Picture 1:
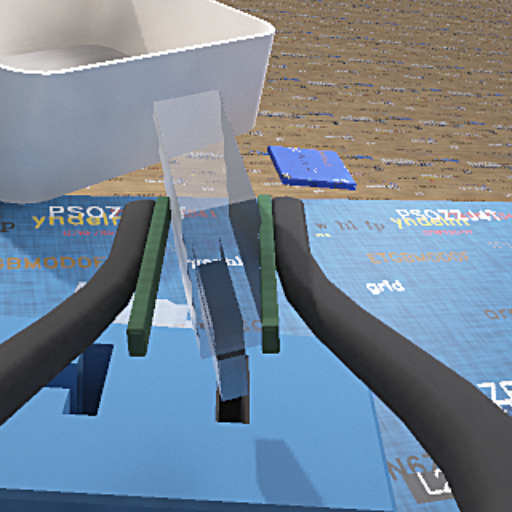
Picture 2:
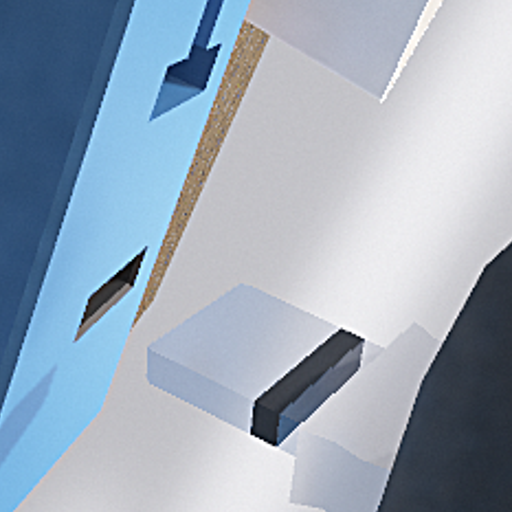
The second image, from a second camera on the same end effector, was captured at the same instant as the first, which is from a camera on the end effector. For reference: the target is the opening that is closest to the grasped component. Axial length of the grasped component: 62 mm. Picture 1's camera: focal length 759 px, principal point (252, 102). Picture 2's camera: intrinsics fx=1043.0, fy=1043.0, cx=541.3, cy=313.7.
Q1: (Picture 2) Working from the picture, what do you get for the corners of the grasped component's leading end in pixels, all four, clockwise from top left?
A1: (147, 346), (239, 283), (236, 313), (146, 378)

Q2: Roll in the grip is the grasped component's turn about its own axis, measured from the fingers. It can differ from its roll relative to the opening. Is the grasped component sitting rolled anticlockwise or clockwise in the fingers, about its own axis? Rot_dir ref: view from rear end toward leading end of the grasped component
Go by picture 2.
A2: anticlockwise

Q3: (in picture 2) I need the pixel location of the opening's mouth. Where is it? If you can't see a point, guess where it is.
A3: (112, 291)

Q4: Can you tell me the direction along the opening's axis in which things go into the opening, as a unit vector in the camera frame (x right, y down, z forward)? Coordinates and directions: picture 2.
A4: [-0.90, -0.40, -0.16]

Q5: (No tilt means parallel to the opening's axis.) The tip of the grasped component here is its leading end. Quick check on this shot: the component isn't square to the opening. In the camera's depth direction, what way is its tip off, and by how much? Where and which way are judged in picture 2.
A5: Away from the camera, 21°

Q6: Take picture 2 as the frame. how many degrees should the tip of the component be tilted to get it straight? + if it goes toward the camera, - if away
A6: +21°

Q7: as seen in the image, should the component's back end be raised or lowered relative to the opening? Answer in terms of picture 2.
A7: it should be raised.

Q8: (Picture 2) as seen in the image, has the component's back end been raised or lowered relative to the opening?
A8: it's been lowered.

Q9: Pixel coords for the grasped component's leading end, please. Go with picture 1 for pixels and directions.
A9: (224, 357)

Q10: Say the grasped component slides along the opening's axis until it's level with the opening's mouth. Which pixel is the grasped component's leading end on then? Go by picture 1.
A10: (220, 404)

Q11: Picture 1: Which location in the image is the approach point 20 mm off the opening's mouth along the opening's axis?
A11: (240, 312)

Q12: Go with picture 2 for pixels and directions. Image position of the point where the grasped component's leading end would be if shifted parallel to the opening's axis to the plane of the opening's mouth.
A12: (102, 289)

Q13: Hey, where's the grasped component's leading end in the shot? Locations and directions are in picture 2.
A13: (195, 328)

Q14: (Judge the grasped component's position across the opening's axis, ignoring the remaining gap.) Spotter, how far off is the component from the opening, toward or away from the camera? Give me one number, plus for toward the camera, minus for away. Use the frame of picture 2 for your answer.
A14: +6.4 mm

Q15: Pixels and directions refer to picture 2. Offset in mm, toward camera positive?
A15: 6.4 mm

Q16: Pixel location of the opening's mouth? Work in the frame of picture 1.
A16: (232, 386)

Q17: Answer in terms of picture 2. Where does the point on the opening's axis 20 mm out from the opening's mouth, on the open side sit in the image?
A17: (250, 349)

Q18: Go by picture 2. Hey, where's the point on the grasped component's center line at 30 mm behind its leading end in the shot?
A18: (389, 422)

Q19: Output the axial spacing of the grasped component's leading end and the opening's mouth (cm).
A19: 1.28 cm

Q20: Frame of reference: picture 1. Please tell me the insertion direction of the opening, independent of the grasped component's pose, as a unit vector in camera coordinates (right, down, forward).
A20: [-0.09, 0.93, 0.37]

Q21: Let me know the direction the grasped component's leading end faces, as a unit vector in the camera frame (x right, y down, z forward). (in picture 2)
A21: [-0.89, -0.40, 0.20]

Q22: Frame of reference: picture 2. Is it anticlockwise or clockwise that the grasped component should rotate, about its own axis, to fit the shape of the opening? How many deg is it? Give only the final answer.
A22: clockwise, 15°

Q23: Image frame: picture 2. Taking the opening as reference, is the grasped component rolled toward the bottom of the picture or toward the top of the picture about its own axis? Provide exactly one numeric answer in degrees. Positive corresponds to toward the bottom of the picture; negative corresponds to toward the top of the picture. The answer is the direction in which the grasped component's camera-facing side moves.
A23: +15

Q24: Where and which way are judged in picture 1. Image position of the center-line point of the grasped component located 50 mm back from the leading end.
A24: (207, 199)

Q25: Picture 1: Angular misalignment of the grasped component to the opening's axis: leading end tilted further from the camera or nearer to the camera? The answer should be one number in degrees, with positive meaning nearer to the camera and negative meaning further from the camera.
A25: -20

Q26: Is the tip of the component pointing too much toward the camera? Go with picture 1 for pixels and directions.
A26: No

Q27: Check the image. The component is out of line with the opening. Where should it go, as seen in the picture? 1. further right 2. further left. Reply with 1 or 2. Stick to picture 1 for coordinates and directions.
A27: 1
